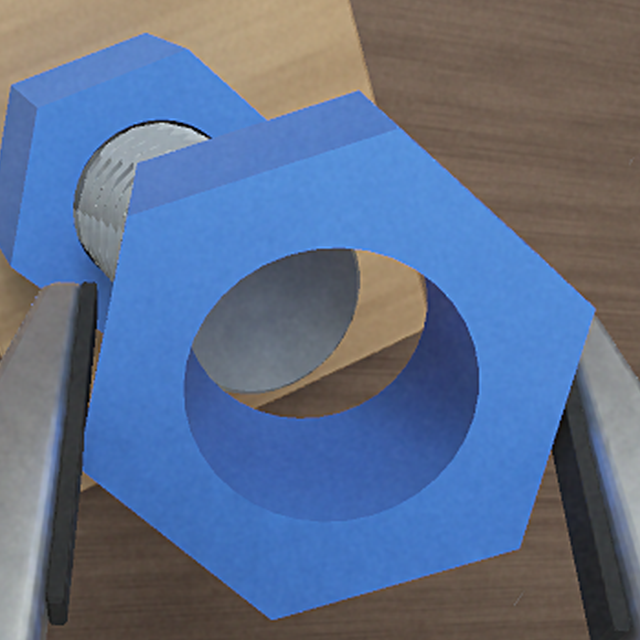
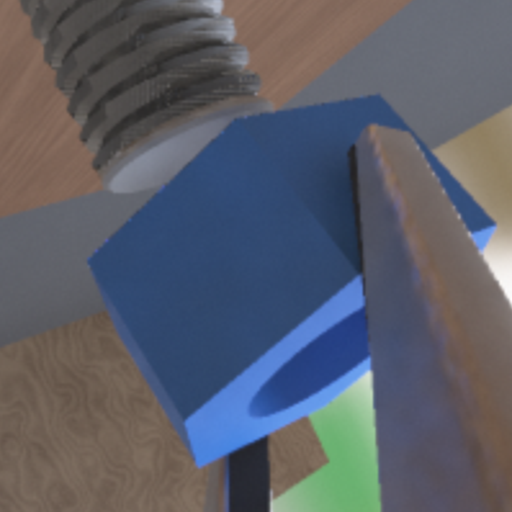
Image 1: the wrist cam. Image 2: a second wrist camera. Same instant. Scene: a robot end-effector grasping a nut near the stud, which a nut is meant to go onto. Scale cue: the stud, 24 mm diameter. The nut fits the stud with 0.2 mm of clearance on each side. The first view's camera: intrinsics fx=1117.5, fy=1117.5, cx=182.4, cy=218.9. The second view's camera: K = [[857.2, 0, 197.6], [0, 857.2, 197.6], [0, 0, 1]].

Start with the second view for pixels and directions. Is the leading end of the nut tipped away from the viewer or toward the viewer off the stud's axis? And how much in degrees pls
Away, 16 degrees
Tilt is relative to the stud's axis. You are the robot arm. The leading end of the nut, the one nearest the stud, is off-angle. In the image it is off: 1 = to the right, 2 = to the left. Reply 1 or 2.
2
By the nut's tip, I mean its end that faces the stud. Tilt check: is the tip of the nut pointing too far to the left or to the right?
left
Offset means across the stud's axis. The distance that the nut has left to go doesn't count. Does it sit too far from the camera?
Yes.
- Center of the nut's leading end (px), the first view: [305, 306]
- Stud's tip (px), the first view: [267, 298]
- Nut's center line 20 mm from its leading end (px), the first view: [330, 387]
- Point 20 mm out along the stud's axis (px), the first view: [350, 369]
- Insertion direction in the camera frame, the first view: [-0.32, -0.26, 0.91]
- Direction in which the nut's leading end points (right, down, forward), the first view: [0.00, -0.26, 0.97]
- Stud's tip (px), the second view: [191, 153]
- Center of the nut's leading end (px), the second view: [239, 217]
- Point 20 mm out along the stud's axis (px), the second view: [260, 302]
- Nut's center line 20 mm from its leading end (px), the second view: [336, 350]
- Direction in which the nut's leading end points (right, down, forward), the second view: [-0.52, -0.73, 0.43]
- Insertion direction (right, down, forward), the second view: [-0.41, -0.89, 0.18]
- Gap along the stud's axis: 9.6 mm
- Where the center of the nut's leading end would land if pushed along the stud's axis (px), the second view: [207, 148]
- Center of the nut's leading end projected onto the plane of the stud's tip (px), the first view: [268, 276]
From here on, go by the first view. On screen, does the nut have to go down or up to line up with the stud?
Down
